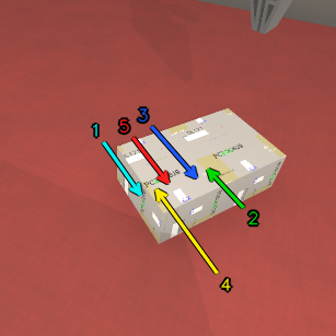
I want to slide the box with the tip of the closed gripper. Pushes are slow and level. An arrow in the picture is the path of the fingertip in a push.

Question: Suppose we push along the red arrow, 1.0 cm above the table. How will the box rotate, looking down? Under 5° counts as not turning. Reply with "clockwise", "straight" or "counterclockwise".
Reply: counterclockwise
